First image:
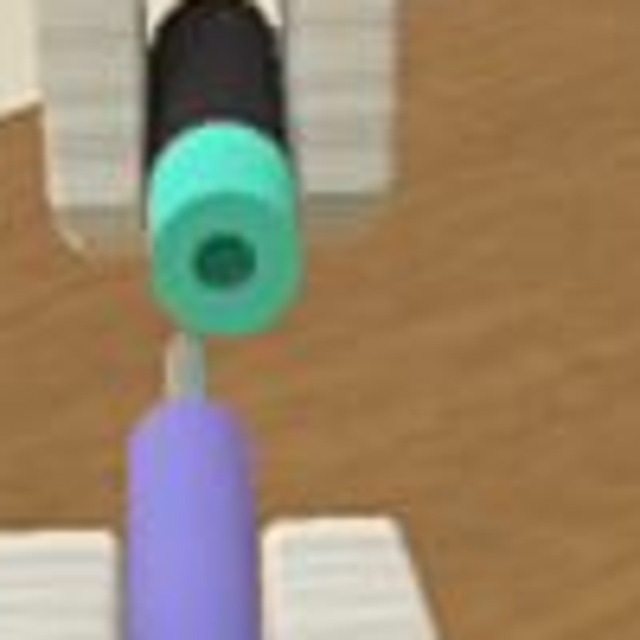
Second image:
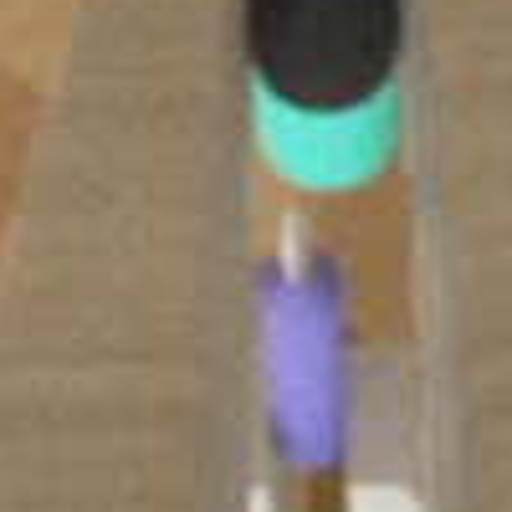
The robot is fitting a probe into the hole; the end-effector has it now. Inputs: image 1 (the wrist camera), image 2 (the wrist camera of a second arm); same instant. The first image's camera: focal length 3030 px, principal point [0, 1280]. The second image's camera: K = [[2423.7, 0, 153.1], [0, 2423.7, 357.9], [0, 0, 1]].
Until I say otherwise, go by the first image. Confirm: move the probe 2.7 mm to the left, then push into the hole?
Not yet. That move goes the wrong way. Move the probe 2.7 mm to the right. Then slide it straight in.
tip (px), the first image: [183, 332]
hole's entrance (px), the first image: [224, 263]
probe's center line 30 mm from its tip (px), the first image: [191, 589]
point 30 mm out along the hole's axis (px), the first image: [236, 491]
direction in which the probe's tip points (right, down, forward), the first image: [0.03, -0.68, 0.74]
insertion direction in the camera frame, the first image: [0.03, -0.67, 0.74]
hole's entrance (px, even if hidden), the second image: [327, 125]
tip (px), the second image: [292, 202]
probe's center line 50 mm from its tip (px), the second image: [309, 432]
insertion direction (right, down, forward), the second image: [-0.08, -0.37, -0.92]
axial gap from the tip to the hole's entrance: 10.7 mm
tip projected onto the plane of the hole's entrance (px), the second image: [288, 134]
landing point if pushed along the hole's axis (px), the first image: [181, 257]
